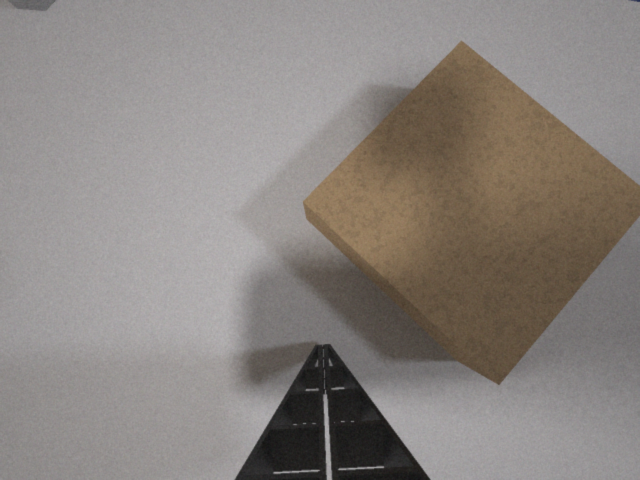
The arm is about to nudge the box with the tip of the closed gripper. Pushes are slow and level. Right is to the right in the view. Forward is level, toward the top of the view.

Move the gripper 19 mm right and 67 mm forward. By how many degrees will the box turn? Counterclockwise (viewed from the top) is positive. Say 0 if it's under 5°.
-13
